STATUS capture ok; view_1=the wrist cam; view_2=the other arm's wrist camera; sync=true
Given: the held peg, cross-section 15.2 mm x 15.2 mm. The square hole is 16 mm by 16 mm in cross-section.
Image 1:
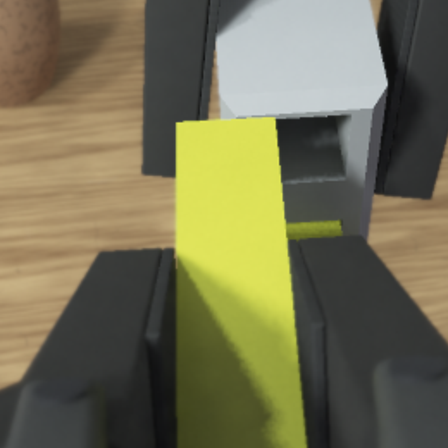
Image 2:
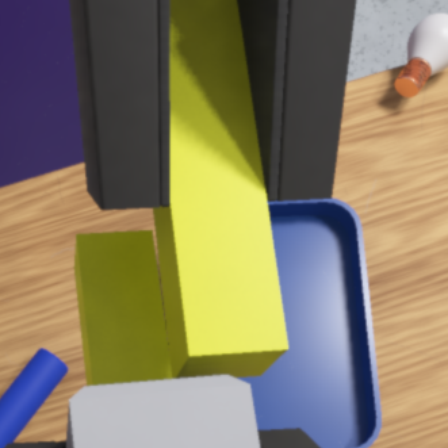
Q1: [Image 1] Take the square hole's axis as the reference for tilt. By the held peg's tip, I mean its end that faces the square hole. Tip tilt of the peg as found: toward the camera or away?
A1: As found, the tip is tilted 2° away from the camera.
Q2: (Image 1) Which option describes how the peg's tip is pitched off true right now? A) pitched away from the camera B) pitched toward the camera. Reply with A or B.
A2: A
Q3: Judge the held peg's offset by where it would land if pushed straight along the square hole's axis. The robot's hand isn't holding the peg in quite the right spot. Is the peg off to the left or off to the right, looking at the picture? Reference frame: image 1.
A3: It's off to the left.
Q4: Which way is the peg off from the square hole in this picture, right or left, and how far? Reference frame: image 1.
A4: Left, 11.9 mm
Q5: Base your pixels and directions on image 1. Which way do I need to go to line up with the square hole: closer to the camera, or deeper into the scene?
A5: Deeper into the scene.
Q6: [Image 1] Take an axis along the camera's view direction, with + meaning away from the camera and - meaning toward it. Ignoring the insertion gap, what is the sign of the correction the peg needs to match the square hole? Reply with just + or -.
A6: +
